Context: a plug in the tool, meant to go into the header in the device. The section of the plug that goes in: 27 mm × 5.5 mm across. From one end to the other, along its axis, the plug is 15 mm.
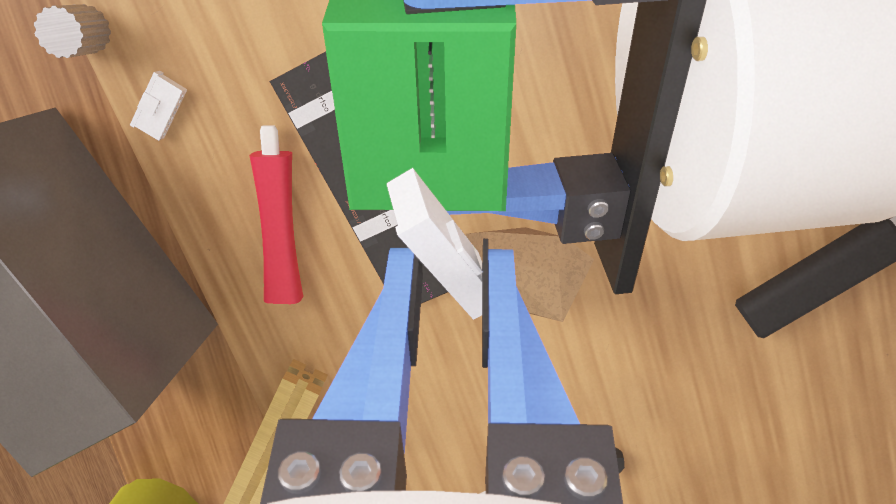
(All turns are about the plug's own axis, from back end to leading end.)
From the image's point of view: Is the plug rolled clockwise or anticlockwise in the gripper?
anticlockwise
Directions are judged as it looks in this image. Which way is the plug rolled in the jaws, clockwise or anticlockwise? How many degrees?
anticlockwise, 27.4°
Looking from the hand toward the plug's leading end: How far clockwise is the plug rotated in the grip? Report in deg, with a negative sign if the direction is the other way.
-27.4
